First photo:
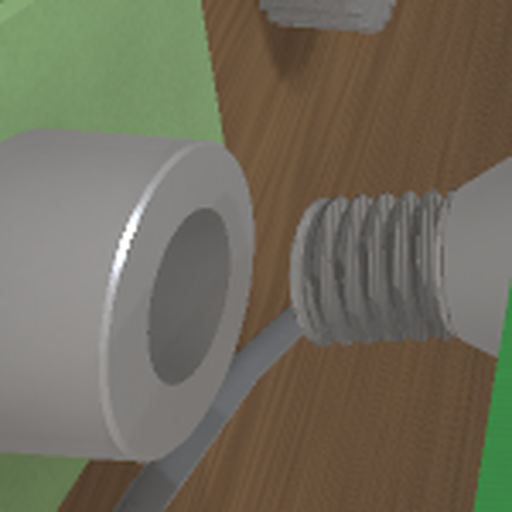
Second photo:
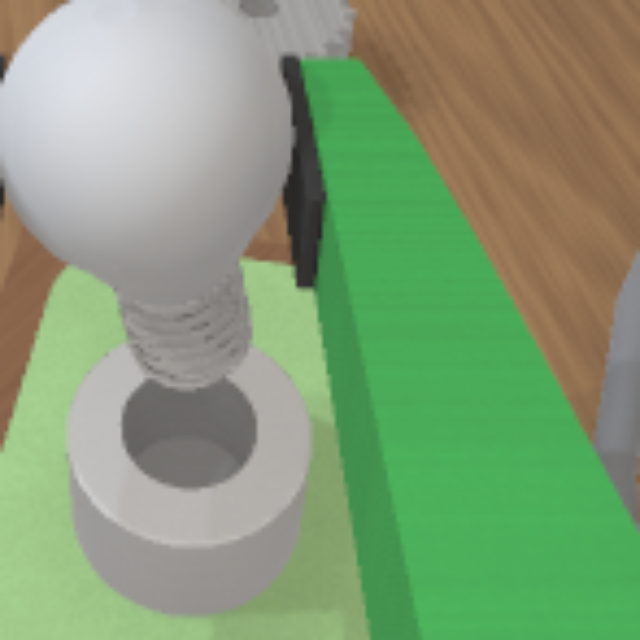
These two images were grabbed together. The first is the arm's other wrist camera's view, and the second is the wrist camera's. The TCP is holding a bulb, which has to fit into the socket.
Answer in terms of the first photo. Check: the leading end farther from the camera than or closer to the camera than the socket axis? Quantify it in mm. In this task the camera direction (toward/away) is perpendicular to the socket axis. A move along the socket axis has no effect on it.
2 mm farther
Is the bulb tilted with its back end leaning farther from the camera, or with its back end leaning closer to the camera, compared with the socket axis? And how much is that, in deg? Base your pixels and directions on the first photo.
7.4 degrees closer
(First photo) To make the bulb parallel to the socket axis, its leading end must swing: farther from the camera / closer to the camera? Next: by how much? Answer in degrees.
7.4 degrees closer
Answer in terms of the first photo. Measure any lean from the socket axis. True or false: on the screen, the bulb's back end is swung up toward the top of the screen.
True
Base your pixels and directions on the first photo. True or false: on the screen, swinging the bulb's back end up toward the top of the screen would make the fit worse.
True
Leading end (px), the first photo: [319, 270]
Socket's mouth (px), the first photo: [192, 294]
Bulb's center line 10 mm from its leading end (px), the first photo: [423, 264]
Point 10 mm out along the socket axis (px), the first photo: [303, 302]
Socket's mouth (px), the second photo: [189, 425]
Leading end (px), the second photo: [192, 339]
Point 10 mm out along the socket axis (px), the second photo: [191, 370]
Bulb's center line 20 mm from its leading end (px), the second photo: [162, 212]
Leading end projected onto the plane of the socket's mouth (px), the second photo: [190, 396]
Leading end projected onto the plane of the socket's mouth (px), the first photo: [210, 262]
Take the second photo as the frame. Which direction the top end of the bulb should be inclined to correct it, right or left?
It should be inclined to the right.
